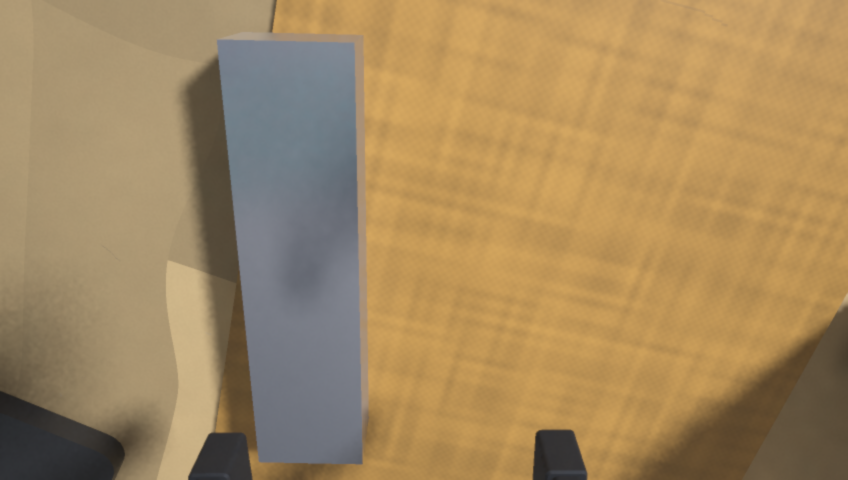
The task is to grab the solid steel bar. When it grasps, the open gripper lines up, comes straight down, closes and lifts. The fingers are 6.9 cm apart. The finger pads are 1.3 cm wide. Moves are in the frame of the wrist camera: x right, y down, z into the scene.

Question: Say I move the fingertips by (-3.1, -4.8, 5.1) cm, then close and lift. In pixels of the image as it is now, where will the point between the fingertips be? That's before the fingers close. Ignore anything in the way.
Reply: (304, 255)

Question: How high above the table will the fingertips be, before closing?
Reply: 0.6 cm

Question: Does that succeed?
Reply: Yes

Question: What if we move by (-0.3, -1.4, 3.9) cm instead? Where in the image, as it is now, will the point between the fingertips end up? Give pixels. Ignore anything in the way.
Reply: (388, 367)

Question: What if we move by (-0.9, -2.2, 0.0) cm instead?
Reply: (354, 365)

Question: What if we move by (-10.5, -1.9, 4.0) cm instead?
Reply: (57, 348)

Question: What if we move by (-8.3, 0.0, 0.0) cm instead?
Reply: (52, 456)

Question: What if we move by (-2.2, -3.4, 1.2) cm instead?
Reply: (311, 312)

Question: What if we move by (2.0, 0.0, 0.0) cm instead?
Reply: (472, 456)

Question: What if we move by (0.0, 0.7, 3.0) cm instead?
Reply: (396, 443)
